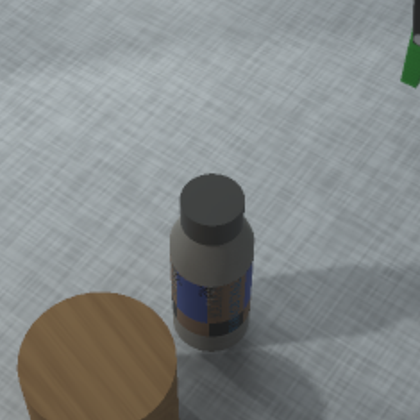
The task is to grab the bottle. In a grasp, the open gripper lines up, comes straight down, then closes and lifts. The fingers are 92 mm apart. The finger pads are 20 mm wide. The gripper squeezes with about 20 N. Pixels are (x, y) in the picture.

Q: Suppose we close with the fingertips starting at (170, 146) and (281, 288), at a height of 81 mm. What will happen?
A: It's held firmly, and lifts cleanly.
